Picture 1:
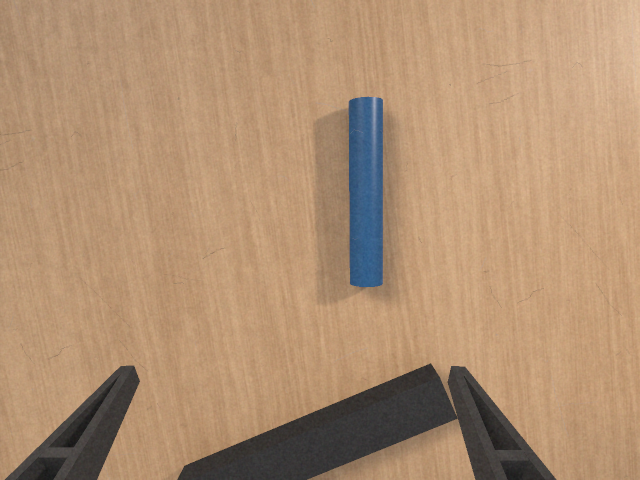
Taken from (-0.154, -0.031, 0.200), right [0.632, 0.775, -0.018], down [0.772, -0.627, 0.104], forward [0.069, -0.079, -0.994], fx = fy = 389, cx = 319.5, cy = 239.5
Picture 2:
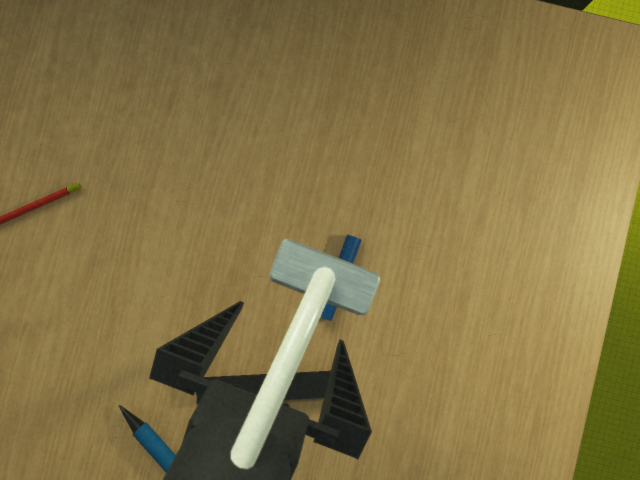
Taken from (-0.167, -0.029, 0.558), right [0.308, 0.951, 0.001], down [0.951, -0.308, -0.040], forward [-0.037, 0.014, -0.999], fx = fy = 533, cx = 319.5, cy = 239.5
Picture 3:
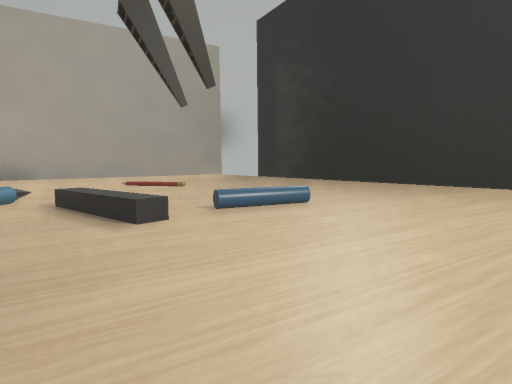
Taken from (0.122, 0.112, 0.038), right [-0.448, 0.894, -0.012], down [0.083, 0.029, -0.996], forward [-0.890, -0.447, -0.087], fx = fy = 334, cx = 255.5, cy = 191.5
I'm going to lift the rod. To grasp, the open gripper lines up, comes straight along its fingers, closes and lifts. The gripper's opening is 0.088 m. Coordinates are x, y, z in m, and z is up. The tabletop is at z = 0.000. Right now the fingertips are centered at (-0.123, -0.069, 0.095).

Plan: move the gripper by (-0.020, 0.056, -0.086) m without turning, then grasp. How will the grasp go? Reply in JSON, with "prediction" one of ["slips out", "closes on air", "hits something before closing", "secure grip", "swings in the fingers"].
{"prediction": "secure grip"}
